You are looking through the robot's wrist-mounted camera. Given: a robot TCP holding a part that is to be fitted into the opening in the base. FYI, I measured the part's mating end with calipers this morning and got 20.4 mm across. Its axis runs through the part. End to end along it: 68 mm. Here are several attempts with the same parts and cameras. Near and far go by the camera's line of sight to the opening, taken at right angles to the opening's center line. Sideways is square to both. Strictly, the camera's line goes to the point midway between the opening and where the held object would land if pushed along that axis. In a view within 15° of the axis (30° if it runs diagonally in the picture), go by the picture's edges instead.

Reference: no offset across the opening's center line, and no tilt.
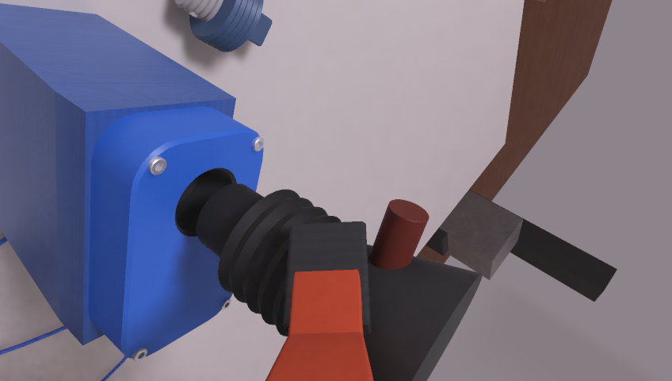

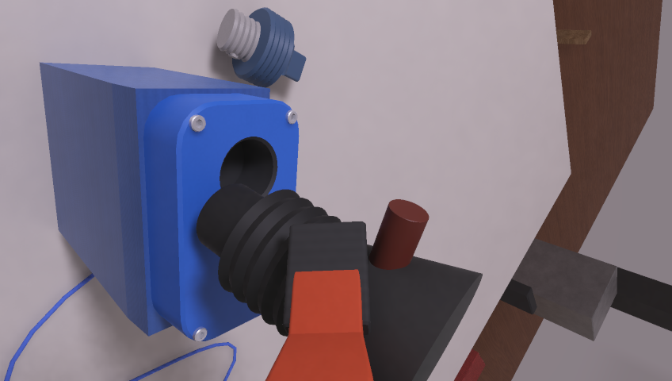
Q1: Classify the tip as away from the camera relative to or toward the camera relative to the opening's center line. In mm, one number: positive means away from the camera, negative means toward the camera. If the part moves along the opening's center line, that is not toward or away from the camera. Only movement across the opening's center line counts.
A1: -7.3
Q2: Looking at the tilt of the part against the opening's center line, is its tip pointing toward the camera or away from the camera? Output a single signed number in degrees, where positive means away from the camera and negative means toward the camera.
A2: -12.7
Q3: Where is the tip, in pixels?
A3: [223, 213]
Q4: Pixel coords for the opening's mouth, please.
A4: [250, 172]
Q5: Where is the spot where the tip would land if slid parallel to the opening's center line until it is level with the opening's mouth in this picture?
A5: [214, 209]
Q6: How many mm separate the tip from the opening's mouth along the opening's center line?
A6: 4.6 mm

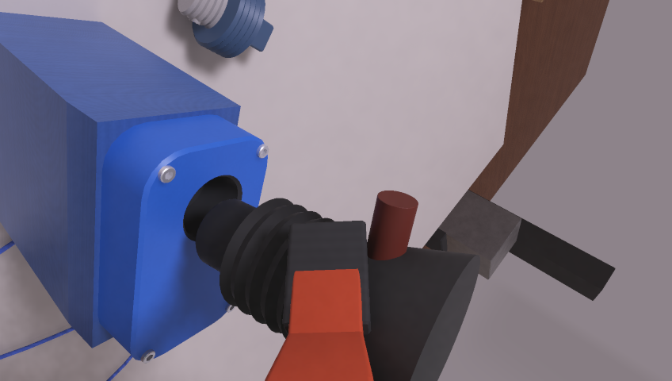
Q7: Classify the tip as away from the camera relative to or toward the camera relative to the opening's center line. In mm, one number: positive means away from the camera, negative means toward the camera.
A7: -0.8
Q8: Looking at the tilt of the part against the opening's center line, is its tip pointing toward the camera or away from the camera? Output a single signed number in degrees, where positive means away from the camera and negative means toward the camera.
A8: 4.0
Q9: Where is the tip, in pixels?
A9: [222, 230]
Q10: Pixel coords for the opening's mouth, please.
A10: [214, 208]
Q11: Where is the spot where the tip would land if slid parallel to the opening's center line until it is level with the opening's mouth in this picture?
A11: [205, 218]
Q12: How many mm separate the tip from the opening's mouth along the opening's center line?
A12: 7.4 mm

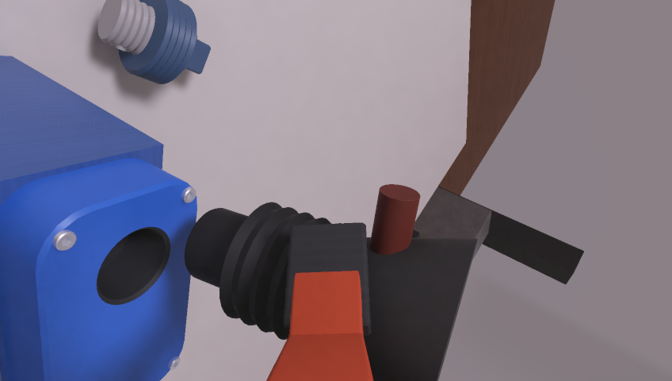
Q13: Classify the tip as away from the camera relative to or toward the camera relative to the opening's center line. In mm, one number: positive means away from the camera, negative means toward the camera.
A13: 5.7
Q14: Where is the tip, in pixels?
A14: [208, 242]
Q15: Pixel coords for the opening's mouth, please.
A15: [136, 265]
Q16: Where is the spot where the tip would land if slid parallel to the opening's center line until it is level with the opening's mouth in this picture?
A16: [180, 226]
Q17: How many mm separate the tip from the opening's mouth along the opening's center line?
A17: 10.8 mm

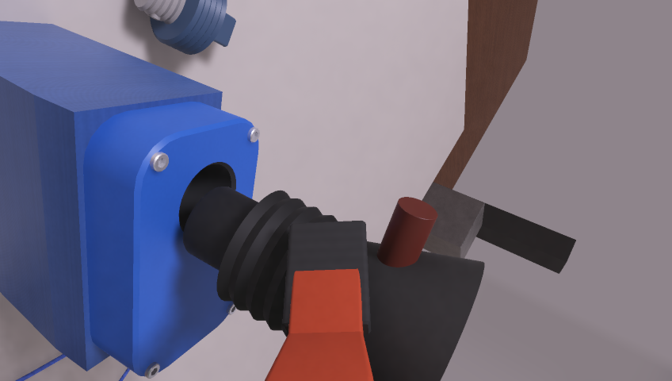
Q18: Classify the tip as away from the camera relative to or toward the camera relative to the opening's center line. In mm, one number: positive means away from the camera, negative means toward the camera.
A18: -1.5
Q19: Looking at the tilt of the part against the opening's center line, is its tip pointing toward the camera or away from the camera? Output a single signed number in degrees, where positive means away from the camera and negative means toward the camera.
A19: -5.9
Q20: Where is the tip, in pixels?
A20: [208, 219]
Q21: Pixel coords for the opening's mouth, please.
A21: [209, 200]
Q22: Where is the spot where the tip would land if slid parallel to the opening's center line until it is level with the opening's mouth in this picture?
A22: [198, 214]
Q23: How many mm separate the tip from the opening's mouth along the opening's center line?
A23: 3.5 mm

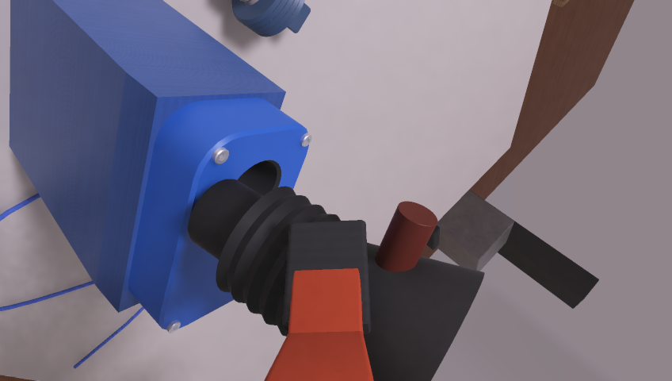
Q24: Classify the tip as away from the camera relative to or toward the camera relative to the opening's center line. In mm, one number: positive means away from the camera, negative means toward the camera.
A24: -12.2
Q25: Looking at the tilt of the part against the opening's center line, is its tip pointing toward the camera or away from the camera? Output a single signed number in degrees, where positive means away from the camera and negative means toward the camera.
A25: -3.4
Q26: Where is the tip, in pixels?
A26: [214, 210]
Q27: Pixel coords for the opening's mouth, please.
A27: [254, 191]
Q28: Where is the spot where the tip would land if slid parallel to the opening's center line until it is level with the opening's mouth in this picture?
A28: [210, 206]
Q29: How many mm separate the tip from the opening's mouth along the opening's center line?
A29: 1.9 mm
